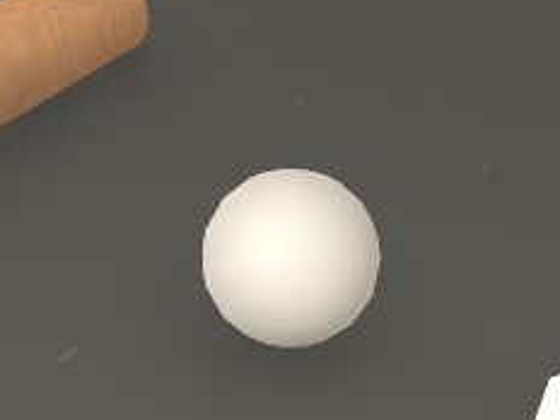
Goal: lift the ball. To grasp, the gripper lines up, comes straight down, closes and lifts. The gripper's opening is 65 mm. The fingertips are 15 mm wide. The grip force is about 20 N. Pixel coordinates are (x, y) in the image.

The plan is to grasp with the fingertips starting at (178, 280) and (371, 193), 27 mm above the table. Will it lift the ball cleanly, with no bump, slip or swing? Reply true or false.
true
